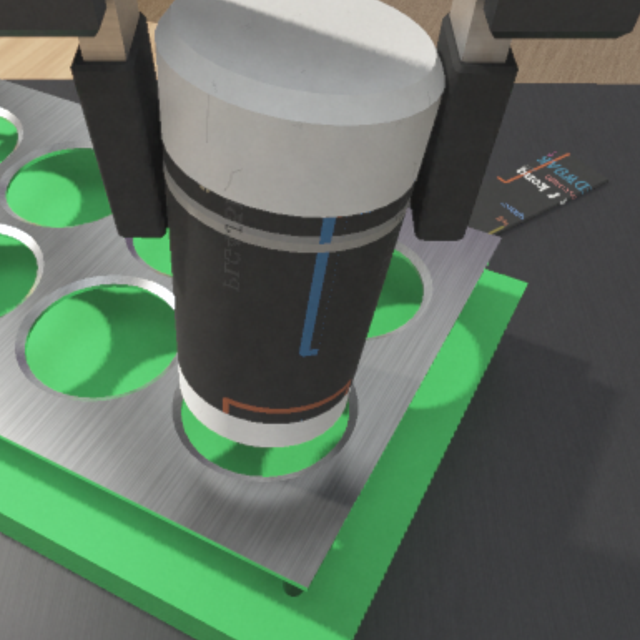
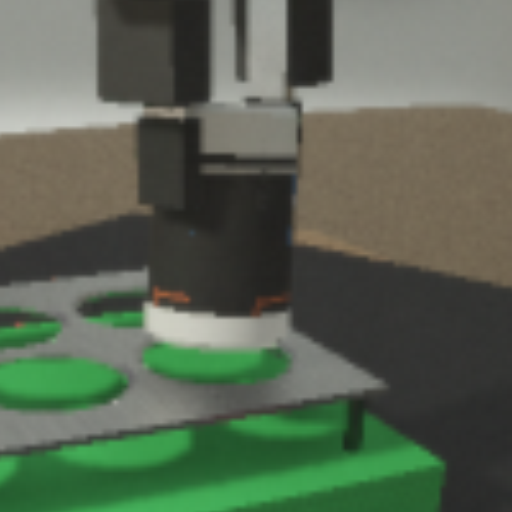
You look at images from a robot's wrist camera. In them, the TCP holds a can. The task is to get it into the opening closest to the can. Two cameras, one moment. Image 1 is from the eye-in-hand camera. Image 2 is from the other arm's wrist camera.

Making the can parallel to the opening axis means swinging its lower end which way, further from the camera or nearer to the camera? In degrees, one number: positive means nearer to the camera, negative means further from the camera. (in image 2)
-7
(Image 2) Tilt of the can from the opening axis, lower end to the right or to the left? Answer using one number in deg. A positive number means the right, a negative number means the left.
-1
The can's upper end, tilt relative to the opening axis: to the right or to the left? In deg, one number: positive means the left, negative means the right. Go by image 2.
-1
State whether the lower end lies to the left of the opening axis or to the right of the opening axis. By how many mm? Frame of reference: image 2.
0 mm
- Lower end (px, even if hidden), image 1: (264, 387)
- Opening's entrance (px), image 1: (265, 402)
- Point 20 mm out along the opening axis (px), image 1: (262, 335)
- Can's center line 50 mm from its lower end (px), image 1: (294, 129)
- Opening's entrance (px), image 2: (216, 355)
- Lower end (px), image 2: (216, 337)
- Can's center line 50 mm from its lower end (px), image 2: (224, 145)
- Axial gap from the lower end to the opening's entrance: 5 mm
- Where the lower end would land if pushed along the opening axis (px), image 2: (215, 354)
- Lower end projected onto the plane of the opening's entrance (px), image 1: (264, 402)
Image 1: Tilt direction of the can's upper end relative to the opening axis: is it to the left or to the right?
Right
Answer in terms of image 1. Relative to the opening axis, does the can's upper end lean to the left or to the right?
Right
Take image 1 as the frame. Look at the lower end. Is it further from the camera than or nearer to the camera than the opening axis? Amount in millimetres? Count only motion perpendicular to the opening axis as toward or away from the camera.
0 mm
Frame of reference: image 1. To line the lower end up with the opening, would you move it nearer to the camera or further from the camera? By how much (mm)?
0 mm
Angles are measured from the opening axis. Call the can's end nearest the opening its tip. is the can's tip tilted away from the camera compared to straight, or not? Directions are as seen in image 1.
no
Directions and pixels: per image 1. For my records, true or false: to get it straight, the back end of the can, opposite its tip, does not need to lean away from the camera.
True
